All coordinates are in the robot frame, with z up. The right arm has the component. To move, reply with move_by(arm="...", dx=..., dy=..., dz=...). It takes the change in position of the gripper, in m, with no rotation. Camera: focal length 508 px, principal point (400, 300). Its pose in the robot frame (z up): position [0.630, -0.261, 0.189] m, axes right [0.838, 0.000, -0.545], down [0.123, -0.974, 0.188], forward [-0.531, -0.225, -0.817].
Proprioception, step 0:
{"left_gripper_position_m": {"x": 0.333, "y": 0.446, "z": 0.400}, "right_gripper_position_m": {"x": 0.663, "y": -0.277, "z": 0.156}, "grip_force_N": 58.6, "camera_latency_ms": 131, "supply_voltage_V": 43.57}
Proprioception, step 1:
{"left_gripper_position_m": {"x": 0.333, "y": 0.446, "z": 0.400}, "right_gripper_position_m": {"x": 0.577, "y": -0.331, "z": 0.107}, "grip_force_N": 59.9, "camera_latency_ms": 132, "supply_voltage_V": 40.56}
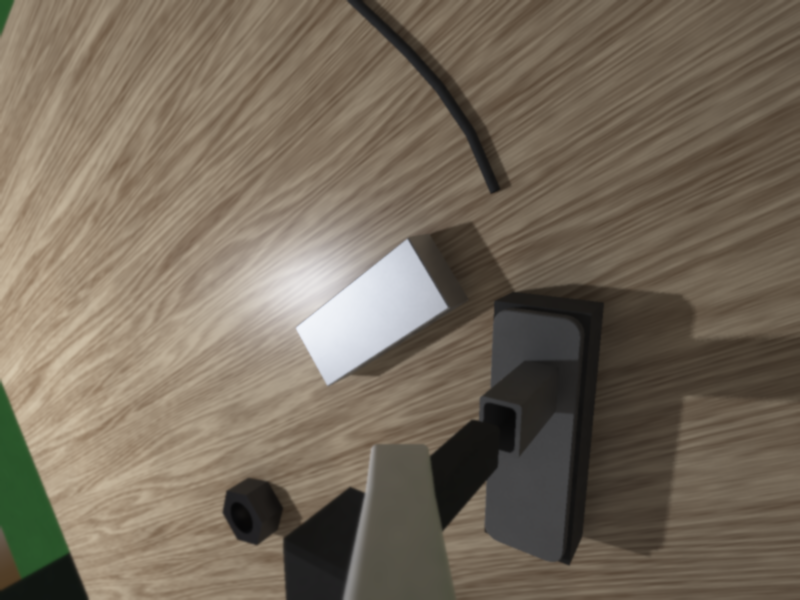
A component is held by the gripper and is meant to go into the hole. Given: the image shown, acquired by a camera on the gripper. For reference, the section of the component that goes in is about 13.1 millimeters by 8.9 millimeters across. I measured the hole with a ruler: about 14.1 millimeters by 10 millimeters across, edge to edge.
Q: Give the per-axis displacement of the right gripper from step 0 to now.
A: {"x": -0.086, "y": -0.054, "z": -0.049}
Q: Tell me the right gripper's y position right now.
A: -0.331 m
